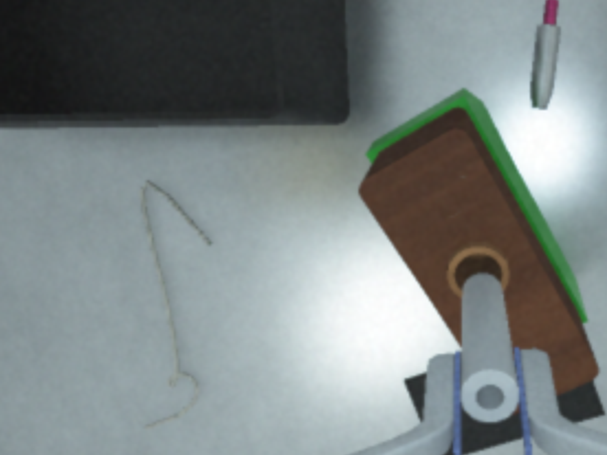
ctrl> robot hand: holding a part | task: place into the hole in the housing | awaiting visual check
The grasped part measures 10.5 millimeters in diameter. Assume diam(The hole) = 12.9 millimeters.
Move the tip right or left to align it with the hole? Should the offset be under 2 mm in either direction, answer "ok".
ok
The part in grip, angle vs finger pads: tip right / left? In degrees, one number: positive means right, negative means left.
0
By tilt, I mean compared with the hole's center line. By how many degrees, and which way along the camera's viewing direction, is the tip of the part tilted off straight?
7° away from the camera
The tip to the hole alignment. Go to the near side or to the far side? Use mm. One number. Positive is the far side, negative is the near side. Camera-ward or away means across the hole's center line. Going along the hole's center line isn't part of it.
-3.1
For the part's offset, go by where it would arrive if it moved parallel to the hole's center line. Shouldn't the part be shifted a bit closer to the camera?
Yes
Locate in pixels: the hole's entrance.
[478, 275]
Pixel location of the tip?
[482, 292]
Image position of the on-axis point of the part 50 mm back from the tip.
[489, 385]
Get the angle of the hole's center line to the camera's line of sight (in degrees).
25 degrees
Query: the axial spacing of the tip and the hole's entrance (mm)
3.9 mm
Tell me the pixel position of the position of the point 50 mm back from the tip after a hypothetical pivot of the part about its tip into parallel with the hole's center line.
[489, 412]
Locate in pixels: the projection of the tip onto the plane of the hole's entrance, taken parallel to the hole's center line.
[481, 285]
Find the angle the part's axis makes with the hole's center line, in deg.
7 degrees
